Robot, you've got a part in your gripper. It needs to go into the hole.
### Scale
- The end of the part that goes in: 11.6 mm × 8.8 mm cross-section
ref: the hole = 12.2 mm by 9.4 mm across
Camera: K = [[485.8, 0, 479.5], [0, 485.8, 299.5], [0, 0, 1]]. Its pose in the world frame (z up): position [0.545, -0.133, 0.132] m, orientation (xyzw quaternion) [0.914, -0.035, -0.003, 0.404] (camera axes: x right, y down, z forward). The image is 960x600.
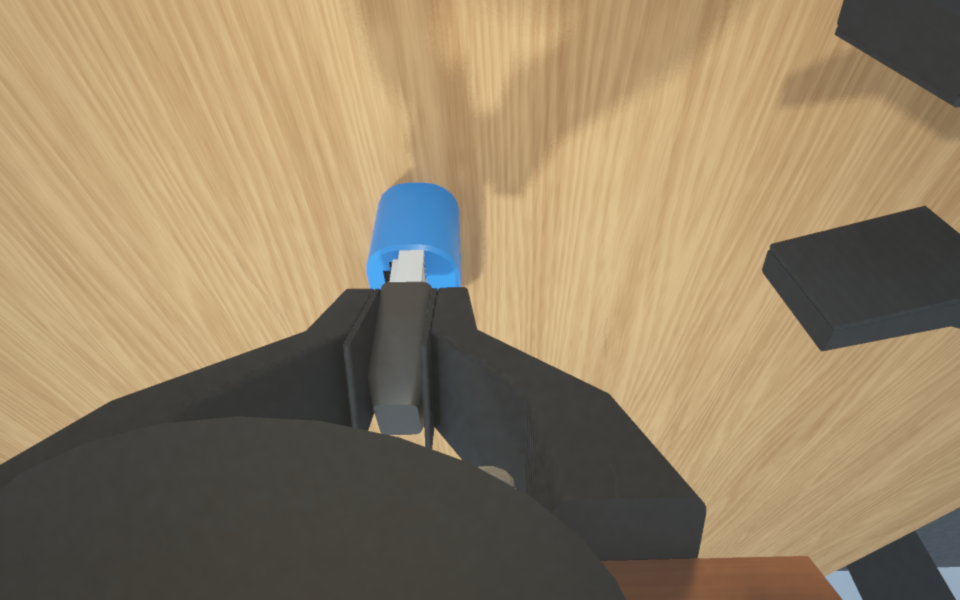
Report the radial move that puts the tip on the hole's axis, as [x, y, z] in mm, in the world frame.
[-3.9, -5.7, 0.0]
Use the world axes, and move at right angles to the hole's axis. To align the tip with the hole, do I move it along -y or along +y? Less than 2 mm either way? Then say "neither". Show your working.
Move right ≈ -2.3 mm, along [0.97, -0.25, 0.00]
Move farther from the camera ≈ 6.5 mm, along [-0.25, -0.97, 0.00]
y: -2.3 × -0.25 + 6.5 × -0.97 = -5.7 mm
Answer: -y
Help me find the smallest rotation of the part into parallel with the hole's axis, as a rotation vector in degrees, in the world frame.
[0, 0, 0]
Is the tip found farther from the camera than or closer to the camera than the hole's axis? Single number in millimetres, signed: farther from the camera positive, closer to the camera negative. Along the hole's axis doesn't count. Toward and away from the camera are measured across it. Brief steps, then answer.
Tip at (413, 265), hole at (404, 277)
Gap along the axis ≈ 1.3 mm
Pushed straight in, it lands at (413, 262)
Its miss has a component of 16.2 px closer to the camera
Scale that way ≈ 2.49 px/mm
Offset = 16.2 / 2.49 = 6.5 mm
Answer: -6.5
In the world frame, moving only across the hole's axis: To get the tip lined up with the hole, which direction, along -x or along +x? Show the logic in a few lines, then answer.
Move right ≈ -2.3 mm, along [0.97, -0.25, 0.00]
Move farther from the camera ≈ 6.5 mm, along [-0.25, -0.97, 0.00]
x: -2.3 × 0.97 + 6.5 × -0.25 = -3.9 mm
Answer: -x
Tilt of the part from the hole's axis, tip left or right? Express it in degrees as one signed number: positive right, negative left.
0
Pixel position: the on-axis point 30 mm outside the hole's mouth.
(394, 361)
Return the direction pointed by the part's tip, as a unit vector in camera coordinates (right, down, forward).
[-0.02, -0.74, 0.67]
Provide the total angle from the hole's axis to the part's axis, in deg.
0
